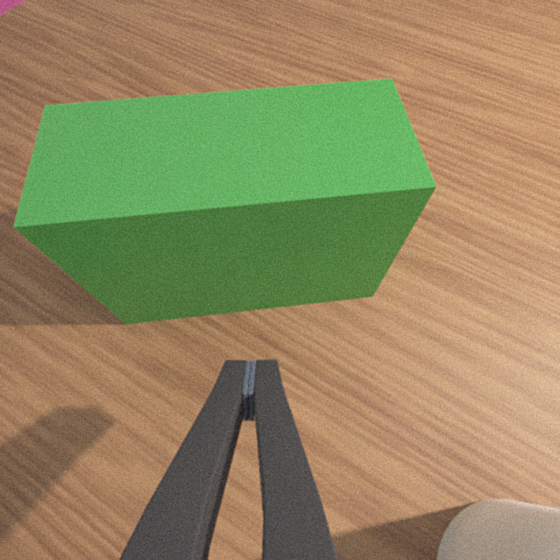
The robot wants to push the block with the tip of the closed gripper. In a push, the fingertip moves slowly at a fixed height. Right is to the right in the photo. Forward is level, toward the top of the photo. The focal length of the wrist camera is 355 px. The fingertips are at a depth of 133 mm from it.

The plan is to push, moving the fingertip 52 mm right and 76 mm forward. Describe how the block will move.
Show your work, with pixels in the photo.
The push goes from (251, 373) to (367, 210).
In the photo, it goes mostly up.
The center of mass is at (239, 219). Projected to the push's height, it's at (235, 194).
The push's line passes right of the center of mass.
Pushing up, right of the center of mass, turns it counterclockwise.
Answer: It slides, and turns counterclockwise by about 15° (seen from above).
